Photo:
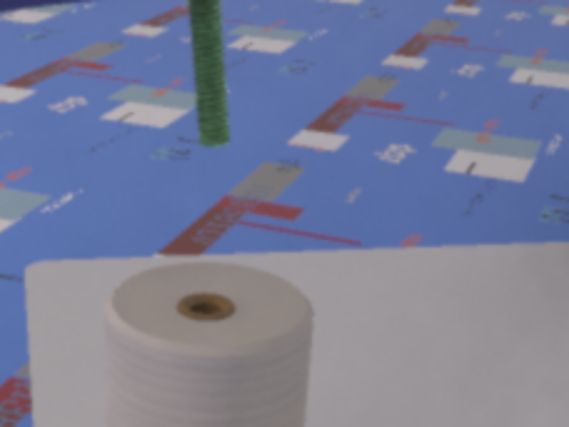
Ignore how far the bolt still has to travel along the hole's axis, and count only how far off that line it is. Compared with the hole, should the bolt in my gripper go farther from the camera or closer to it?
It should go closer to the camera.

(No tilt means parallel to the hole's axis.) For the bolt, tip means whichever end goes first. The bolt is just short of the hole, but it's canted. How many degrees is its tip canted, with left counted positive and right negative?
-6°
